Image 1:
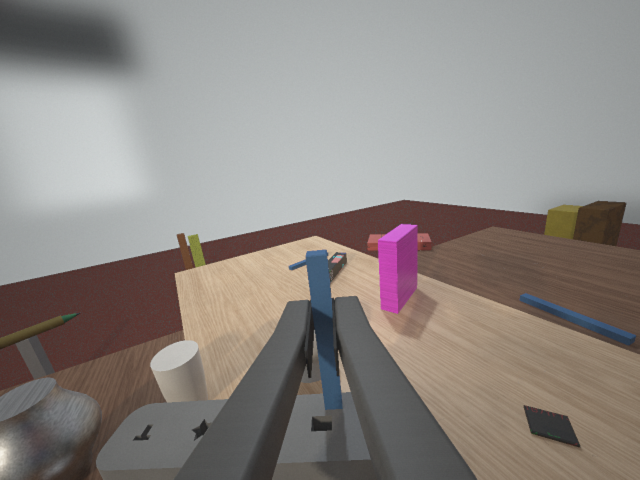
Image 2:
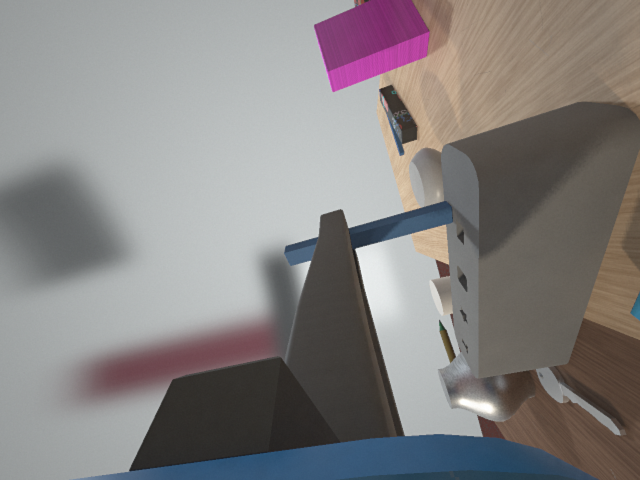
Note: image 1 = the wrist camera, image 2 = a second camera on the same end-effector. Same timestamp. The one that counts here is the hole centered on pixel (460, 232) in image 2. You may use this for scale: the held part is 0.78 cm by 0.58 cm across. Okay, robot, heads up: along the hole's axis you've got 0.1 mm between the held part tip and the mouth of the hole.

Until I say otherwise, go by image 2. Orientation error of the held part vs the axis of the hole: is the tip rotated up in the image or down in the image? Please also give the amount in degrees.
0 deg
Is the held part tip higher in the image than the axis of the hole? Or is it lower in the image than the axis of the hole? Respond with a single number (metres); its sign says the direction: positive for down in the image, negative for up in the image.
-0.0093
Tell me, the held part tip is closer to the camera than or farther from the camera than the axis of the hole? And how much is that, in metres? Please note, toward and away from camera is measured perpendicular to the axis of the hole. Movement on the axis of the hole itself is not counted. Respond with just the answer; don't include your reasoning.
farther, 0.0038 m
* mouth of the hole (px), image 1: (321, 423)
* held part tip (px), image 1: (333, 404)
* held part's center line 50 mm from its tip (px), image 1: (322, 307)
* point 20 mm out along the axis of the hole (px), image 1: (316, 385)
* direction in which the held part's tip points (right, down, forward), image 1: [0.10, 0.95, 0.29]
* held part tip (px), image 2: (450, 211)
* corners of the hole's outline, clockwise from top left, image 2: (456, 219), (463, 227), (464, 245), (456, 236)
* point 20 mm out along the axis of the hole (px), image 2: (409, 245)
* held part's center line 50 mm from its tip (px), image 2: (335, 243)
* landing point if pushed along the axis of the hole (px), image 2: (450, 211)
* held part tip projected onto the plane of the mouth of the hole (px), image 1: (333, 404)
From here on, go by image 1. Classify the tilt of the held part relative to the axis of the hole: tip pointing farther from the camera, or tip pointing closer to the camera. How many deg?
0 deg
